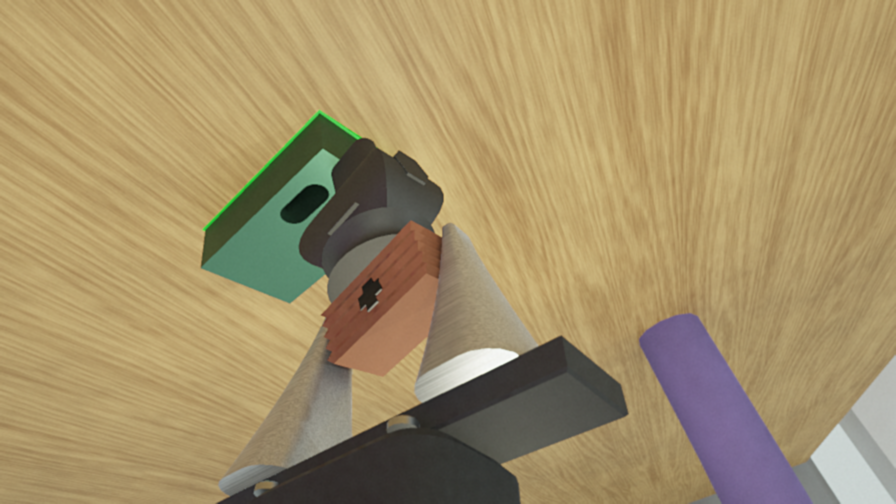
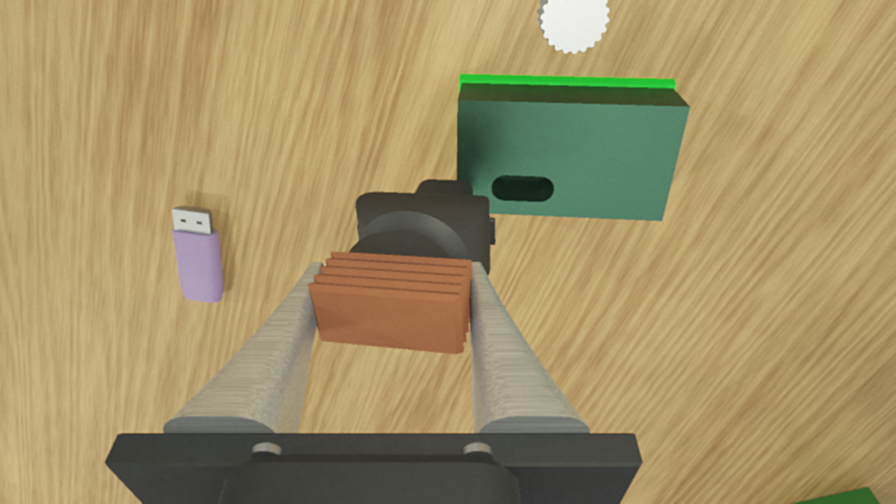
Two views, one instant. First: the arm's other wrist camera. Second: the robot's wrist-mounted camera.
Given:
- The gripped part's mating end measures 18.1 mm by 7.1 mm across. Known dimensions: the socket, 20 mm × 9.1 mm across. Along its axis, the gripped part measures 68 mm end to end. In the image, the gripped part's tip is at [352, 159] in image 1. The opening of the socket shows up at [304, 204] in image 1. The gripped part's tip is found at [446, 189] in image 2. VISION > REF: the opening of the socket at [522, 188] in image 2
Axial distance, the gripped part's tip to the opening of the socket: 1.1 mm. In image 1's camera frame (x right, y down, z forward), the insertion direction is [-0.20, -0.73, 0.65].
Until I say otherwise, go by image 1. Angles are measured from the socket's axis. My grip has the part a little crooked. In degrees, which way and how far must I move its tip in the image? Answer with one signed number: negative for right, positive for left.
-4.5°
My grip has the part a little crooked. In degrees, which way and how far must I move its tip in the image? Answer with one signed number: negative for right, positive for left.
-4.5°
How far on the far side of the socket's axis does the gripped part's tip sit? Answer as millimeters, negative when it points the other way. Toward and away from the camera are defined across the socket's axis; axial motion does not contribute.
-18.3
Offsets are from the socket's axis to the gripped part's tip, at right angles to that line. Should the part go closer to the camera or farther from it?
Farther
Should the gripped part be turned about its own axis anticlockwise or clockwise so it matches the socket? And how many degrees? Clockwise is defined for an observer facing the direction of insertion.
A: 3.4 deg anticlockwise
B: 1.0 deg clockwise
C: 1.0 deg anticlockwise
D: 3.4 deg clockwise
D
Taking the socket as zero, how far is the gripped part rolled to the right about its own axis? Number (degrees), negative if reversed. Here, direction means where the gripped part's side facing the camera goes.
-3.4
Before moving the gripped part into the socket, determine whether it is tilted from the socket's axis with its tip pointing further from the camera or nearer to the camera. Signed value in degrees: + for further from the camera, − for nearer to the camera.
+4.6
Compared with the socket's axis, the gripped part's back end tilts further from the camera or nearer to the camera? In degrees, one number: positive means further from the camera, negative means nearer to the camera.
-4.6
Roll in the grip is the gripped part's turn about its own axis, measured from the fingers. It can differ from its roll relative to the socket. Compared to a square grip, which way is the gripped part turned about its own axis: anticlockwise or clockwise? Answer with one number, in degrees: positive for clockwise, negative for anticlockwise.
-3.4
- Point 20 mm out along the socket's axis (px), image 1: [306, 249]
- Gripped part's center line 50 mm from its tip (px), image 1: [386, 273]
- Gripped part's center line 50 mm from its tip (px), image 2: [405, 276]
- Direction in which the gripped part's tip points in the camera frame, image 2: [0.20, -0.52, 0.83]
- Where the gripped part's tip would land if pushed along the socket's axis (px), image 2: [446, 187]
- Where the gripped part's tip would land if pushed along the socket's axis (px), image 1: [352, 157]
